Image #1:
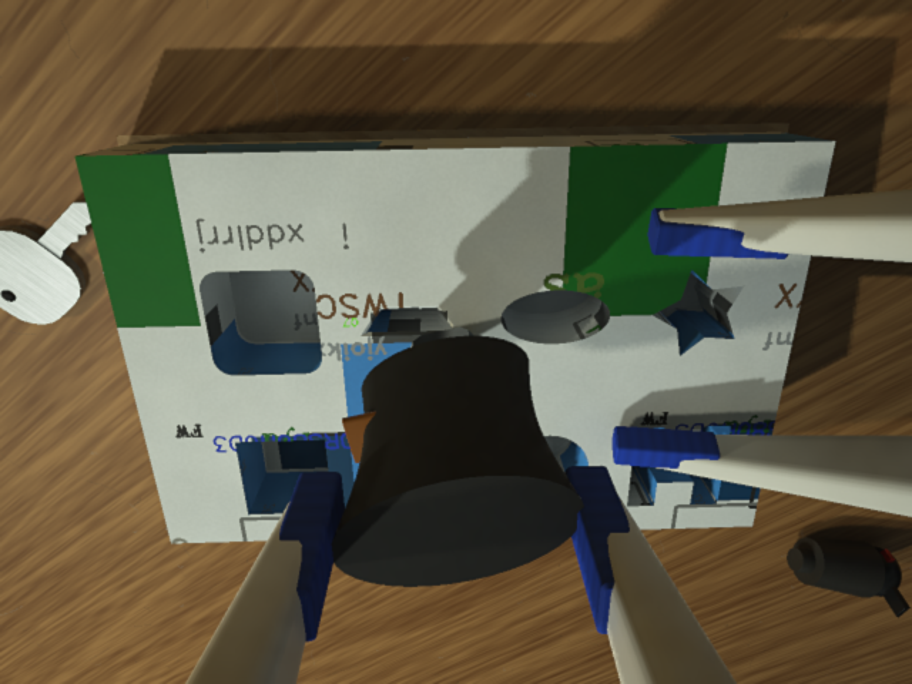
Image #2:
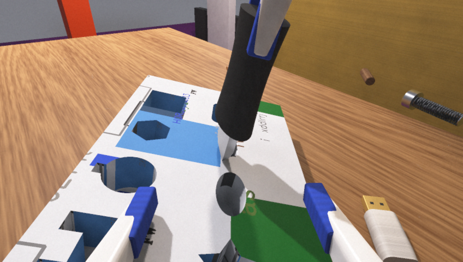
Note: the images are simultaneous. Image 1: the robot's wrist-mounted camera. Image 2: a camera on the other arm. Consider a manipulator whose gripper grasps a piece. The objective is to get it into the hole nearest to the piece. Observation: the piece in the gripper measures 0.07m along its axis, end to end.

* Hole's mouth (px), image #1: (409, 321)
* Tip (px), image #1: (442, 338)
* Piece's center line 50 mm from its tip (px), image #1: (451, 454)
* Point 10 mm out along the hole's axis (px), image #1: (407, 337)
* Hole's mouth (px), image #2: (231, 146)
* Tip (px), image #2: (223, 151)
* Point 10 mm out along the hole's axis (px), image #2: (236, 131)
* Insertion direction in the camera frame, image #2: [-0.24, 0.82, 0.52]
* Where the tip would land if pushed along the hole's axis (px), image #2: (223, 152)
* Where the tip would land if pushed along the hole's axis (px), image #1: (442, 337)
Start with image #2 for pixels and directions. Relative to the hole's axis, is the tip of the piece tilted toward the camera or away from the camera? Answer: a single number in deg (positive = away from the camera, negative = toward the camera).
+1
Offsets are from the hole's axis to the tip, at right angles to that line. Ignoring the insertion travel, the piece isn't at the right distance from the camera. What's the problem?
It's too close to the camera.
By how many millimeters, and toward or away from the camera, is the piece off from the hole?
8 mm toward the camera.
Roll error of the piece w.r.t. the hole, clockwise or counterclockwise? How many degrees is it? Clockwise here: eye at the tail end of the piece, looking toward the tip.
Counterclockwise, 11°
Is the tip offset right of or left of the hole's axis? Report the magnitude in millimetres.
Left, 3 mm
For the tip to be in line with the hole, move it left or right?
Right
